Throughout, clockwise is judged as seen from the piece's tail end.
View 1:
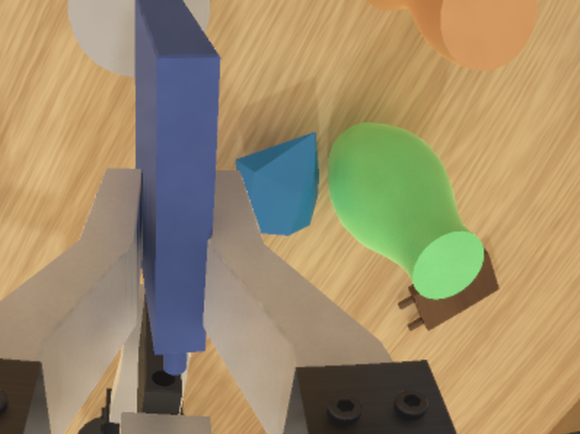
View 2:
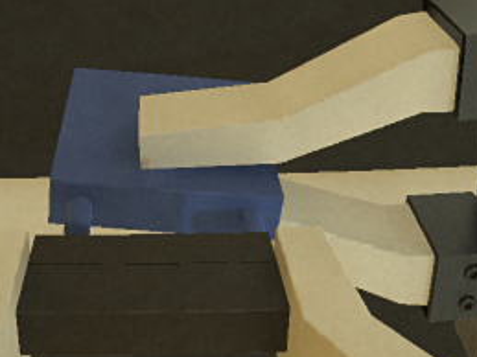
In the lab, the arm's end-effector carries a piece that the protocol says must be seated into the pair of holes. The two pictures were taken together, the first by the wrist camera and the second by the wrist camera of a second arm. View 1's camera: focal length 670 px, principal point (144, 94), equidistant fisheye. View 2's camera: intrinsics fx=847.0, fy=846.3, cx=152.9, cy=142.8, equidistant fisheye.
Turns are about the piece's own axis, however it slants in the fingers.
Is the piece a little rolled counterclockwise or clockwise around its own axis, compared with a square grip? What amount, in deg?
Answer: 8° counterclockwise
